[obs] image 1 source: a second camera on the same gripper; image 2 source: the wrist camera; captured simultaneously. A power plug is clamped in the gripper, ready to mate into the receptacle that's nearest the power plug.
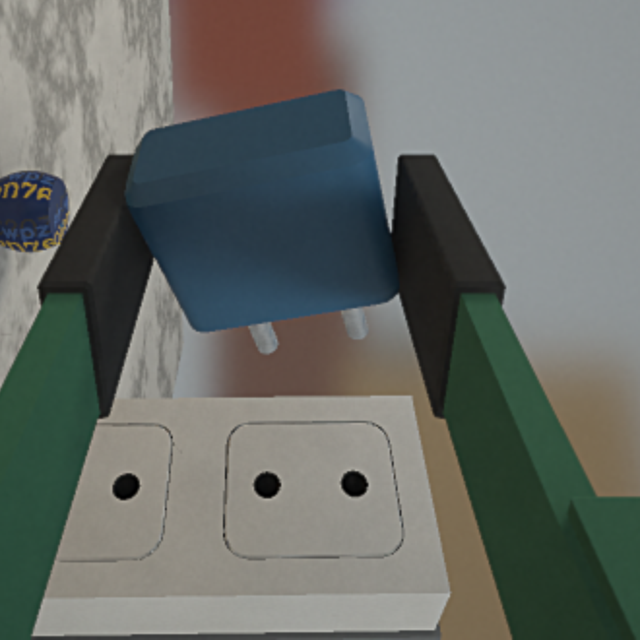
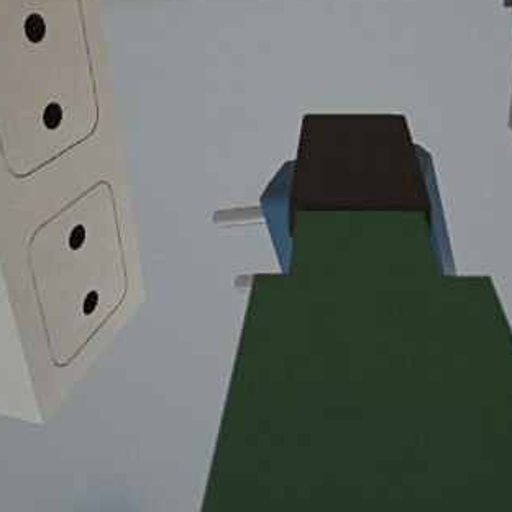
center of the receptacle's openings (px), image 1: (310, 484)
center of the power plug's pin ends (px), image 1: (312, 339)
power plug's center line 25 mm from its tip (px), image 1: (284, 258)
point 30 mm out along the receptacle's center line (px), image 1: (317, 406)
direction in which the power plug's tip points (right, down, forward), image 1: [0.25, 0.75, 0.62]
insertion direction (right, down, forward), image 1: [0.00, 0.78, 0.63]
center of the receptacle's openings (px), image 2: (84, 270)
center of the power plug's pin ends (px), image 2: (227, 252)
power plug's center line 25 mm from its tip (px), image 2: (319, 245)
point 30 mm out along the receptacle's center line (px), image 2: (198, 290)
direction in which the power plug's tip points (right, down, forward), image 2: [-0.93, 0.14, 0.33]
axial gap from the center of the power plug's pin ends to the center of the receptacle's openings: 30 mm
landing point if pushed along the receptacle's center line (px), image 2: (121, 235)
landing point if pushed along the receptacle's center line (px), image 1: (307, 419)
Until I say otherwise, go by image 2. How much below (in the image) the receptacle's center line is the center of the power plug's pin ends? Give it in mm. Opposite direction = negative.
-10
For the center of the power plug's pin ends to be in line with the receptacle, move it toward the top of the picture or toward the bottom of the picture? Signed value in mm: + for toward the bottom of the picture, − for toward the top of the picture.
10
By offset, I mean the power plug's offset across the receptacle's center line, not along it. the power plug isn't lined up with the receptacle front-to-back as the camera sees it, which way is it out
back, away from the camera
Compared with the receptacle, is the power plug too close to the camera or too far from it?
Too far
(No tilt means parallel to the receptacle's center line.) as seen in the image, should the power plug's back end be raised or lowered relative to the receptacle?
it should be lowered.
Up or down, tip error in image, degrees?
Down 11°
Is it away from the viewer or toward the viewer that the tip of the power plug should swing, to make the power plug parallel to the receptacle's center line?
toward
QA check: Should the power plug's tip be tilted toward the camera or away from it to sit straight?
The tip should be tilted 10° toward the camera.
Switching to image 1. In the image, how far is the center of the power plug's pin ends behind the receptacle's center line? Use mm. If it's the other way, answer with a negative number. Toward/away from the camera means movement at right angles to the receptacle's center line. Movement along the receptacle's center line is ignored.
15
